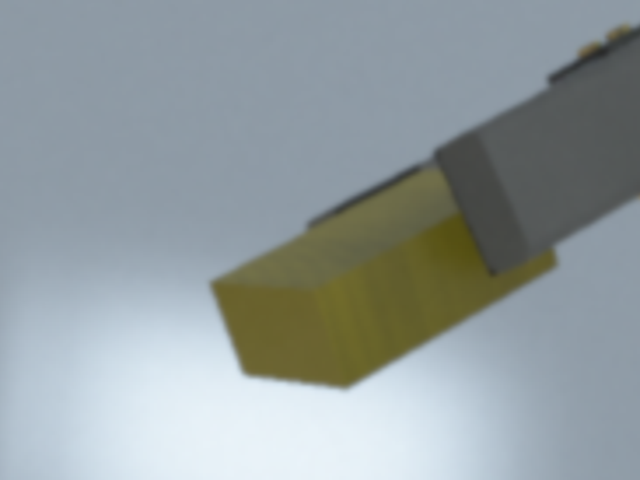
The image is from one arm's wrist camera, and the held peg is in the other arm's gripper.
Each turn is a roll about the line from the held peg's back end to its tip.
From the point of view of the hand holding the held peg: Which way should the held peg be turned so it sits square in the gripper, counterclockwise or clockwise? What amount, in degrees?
17 deg clockwise

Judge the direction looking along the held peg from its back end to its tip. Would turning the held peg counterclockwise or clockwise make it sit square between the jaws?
Clockwise

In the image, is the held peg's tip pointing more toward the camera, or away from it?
Toward

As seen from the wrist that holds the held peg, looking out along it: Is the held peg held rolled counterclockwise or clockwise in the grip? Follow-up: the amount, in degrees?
17 deg counterclockwise
